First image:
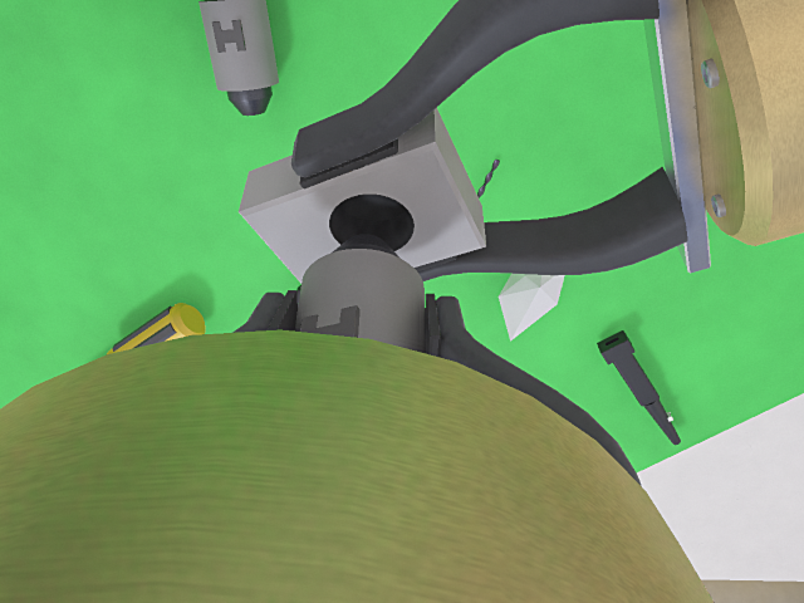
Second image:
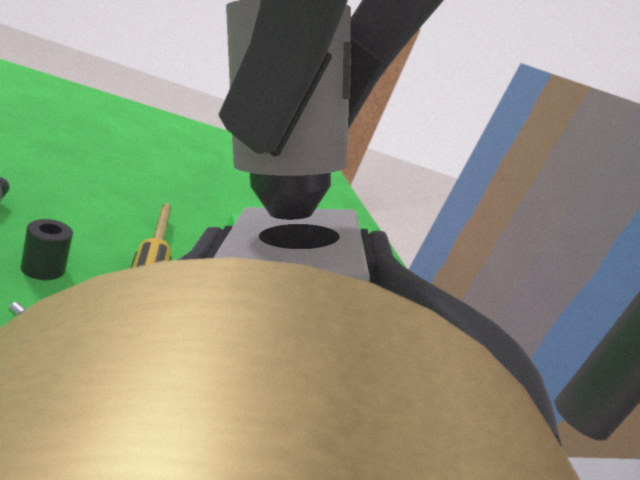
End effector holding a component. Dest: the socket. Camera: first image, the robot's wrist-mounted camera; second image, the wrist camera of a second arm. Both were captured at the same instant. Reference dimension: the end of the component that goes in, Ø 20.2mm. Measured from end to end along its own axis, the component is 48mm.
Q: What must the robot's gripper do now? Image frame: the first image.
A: Shift the component 1.0 mm to the right and 3.2 mm nearer to the camera. Then guide it straight in.
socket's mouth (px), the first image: (371, 226)
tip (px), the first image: (366, 250)
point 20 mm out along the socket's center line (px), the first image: (367, 290)
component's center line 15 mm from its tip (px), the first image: (362, 299)
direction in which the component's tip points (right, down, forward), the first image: [0.02, -0.79, 0.62]
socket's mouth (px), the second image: (299, 235)
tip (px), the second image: (290, 214)
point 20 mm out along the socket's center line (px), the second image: (299, 156)
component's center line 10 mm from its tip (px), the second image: (290, 175)
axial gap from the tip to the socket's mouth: 4.9 mm
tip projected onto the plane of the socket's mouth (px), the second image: (290, 232)
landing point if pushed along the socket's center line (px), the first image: (367, 235)
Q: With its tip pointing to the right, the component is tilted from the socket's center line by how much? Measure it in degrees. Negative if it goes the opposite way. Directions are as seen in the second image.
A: 1
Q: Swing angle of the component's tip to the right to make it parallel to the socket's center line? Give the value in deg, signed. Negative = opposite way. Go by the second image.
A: -1
